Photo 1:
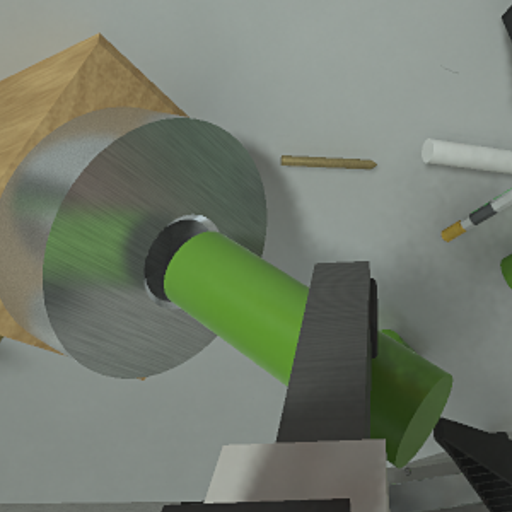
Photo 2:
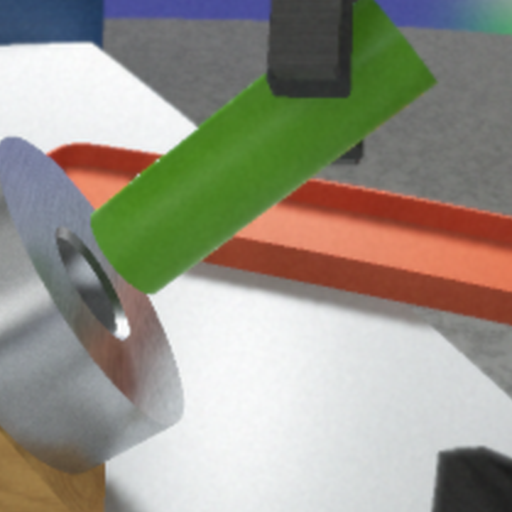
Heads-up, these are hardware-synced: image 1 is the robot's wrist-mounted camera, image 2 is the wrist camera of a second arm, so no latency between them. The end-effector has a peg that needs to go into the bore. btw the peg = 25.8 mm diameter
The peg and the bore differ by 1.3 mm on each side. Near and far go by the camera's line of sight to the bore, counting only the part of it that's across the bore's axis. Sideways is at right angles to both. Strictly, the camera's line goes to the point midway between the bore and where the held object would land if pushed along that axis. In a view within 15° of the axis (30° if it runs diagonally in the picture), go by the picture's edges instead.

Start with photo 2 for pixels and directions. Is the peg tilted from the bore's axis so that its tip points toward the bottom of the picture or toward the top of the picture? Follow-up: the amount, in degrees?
down, 7°

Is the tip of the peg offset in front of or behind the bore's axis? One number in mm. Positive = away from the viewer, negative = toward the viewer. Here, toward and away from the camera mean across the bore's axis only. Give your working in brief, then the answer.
Photo 2: tip at (126, 252), bore at (92, 282)
Photo 1: tip at (198, 268), bore at (185, 262)
Let g be the gap along the axis, d the offset away from photo 2's camera, and s the offset downward in photo 2
s ≈ -2.1 mm
In photo 2 it looks 10.9 mm out along the axis: 0.97 g + 0.26 d = 10.9
In photo 1 it looks 4.4 mm out along the axis: 0.7 g - 0.63 d + 0.33 s = 4.4
Solving: g = 10.3 mm, d = 3.4 mm
Answer: 3.4

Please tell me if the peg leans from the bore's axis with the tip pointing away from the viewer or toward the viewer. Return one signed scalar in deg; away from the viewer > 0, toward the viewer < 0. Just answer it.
9
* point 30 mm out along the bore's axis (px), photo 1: (252, 287)
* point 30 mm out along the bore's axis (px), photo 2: (195, 220)
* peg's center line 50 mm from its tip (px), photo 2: (283, 129)
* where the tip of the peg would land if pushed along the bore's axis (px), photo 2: (91, 273)
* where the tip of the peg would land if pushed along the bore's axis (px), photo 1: (176, 259)

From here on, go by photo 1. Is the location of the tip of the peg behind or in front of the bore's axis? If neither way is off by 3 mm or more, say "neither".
in front

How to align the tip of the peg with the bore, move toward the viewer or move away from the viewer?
away
